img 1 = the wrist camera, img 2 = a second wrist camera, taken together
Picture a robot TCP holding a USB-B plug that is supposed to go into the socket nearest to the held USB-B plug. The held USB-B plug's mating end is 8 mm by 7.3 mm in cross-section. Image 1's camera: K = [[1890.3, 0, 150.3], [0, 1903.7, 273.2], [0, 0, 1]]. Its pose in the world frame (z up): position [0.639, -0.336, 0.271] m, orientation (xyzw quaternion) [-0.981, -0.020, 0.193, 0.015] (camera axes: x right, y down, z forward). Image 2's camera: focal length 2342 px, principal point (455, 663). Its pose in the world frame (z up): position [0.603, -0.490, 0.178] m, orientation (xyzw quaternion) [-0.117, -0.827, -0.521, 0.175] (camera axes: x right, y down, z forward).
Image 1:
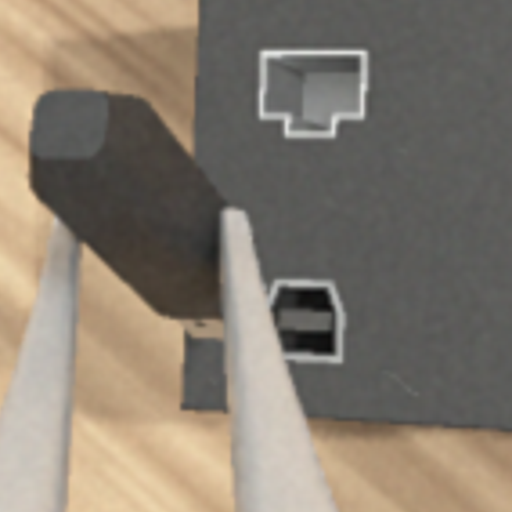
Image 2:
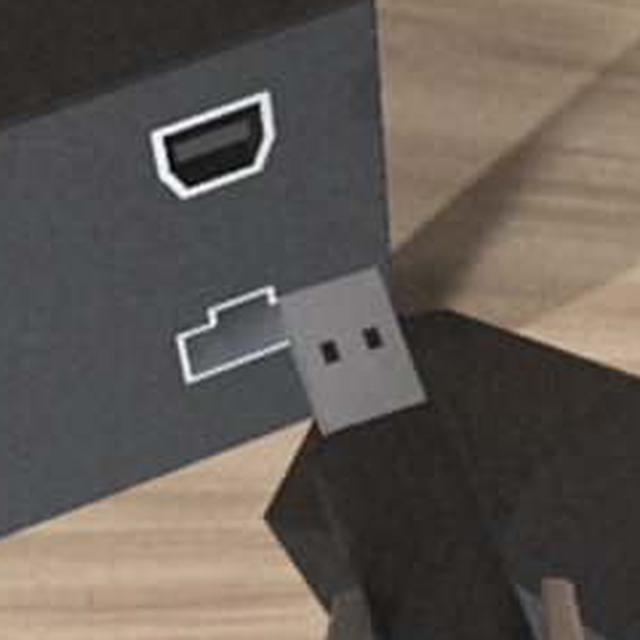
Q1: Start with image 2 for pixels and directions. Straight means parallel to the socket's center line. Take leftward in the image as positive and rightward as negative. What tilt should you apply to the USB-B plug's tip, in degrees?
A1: 6°
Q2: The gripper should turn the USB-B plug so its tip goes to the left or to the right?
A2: So the tip goes to the left.
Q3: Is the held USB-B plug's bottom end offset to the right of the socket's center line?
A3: yes
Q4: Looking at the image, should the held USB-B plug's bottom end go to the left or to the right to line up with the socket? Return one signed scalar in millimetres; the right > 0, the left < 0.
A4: -3
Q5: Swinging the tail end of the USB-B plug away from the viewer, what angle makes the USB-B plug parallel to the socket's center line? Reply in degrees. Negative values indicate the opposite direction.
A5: -15
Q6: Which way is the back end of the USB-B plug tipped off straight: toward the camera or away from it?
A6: The back end is tipped away from the camera.
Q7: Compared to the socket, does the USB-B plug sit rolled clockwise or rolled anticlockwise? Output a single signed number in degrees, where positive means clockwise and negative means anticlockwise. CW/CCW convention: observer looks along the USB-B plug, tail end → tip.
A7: -1
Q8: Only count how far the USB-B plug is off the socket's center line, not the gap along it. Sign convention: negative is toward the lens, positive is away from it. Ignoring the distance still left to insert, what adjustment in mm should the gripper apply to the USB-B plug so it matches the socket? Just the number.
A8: -2
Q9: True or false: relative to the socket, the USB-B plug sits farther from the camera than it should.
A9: True
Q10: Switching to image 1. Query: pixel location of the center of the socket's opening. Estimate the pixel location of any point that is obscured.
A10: (302, 320)
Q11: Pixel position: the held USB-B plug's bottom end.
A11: (233, 307)
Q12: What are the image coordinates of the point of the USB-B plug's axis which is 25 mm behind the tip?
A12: (167, 233)
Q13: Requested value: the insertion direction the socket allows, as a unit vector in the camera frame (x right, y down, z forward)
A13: [0.38, 0.04, 0.93]
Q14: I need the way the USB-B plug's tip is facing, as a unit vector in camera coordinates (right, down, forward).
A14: [0.30, 0.30, 0.91]
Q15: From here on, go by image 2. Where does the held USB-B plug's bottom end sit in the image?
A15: (325, 295)
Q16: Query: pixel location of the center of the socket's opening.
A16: (215, 148)
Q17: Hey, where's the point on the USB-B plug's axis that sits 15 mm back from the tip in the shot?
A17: (389, 467)
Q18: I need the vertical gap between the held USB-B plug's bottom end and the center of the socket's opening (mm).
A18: 16
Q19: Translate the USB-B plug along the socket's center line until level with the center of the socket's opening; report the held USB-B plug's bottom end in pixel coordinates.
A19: (248, 145)
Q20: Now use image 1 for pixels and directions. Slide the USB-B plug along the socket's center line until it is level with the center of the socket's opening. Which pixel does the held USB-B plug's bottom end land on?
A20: (280, 310)
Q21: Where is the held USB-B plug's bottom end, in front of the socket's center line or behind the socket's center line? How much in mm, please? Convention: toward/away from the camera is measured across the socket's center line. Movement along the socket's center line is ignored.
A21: 3 mm behind
